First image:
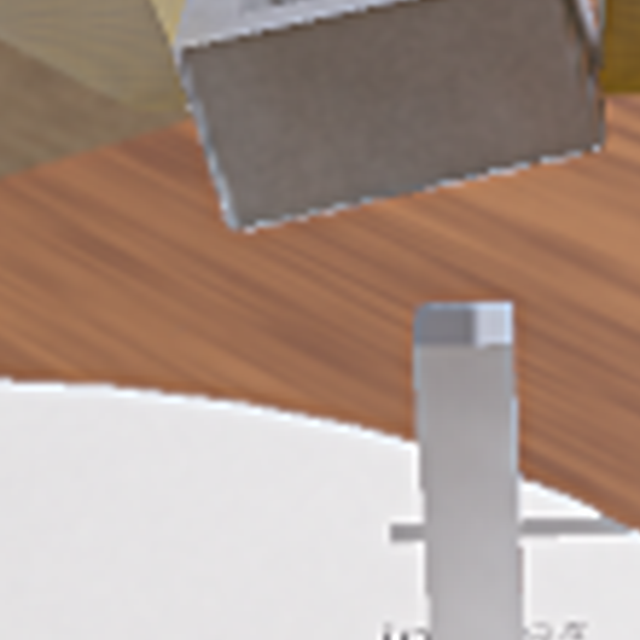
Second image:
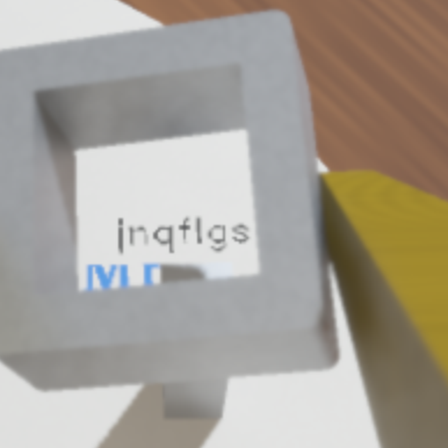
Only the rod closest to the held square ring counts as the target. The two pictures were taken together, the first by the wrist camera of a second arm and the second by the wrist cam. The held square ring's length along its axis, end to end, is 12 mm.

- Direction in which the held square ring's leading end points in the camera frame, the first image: [0.18, 0.88, 0.44]
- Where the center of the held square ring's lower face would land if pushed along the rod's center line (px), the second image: (173, 282)
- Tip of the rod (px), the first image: (463, 323)
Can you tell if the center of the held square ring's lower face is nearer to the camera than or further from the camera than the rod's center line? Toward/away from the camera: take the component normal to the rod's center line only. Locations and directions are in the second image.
Further
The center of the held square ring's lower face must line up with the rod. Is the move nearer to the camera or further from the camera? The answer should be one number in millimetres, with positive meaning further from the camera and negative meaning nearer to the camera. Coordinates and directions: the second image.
-1.3
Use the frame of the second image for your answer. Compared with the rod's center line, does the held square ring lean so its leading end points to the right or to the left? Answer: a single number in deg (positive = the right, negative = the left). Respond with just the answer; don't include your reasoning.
12
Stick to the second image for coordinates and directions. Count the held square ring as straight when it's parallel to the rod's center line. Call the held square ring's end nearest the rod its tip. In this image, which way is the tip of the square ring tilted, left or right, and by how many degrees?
Right, 12 degrees
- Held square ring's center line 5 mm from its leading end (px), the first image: (402, 50)
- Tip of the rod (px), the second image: (197, 298)
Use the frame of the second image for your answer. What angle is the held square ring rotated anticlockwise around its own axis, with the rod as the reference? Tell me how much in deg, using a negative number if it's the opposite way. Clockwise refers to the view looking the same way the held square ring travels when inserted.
1
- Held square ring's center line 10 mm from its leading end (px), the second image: (145, 187)
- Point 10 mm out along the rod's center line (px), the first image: (456, 184)
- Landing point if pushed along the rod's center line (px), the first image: (432, 315)
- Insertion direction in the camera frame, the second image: [0.08, 0.49, 0.87]
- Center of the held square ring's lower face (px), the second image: (173, 231)
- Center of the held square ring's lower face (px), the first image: (422, 121)
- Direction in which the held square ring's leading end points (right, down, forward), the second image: [0.28, 0.47, 0.84]
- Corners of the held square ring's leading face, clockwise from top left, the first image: (253, 95), (594, 19), (610, 150), (227, 236)
